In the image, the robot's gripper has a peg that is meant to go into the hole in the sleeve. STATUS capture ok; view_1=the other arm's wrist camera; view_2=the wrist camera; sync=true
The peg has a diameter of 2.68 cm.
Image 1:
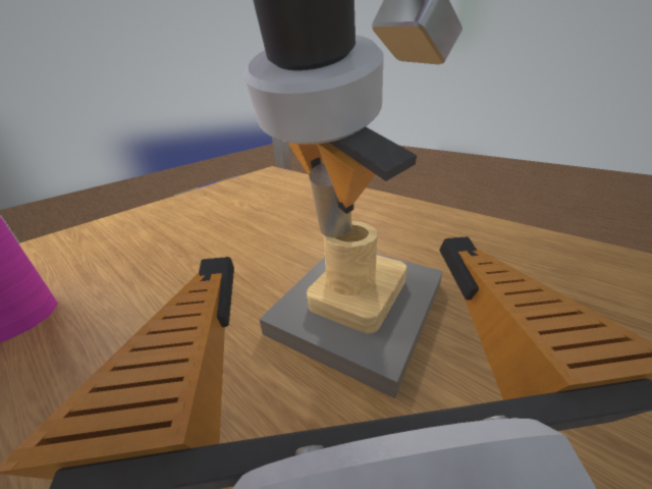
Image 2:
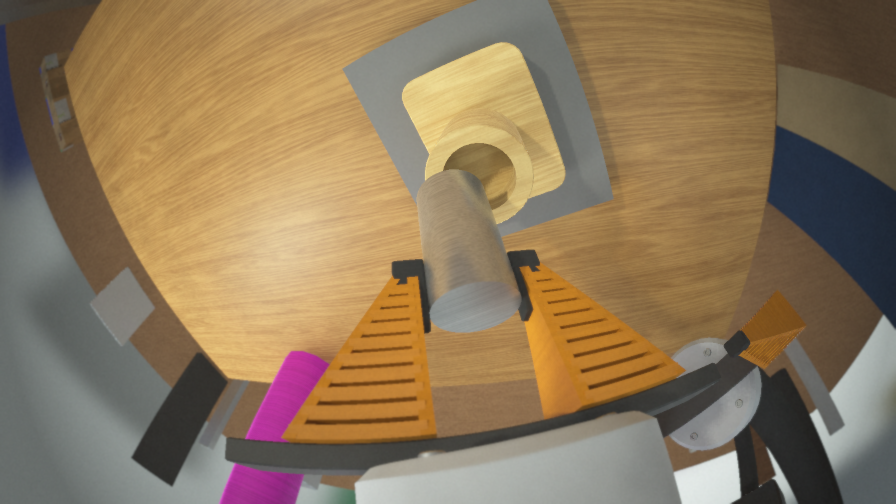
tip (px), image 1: (335, 225)
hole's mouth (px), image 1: (350, 232)
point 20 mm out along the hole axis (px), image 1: (350, 209)
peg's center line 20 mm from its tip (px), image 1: (333, 207)
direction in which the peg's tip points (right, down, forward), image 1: [0.12, 0.63, 0.76]
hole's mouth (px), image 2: (479, 178)
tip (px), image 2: (450, 198)
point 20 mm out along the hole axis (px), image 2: (478, 199)
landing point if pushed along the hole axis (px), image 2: (452, 193)
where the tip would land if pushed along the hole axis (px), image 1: (335, 230)
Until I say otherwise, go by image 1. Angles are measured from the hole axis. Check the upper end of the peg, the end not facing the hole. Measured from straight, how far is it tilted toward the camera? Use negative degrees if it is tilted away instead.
19.9°
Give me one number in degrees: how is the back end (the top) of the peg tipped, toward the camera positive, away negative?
+19.9°
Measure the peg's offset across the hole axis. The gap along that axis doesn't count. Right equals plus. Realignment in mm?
12 mm
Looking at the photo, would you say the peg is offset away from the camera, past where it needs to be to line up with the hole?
Yes
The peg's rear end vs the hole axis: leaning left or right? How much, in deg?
3.5° left
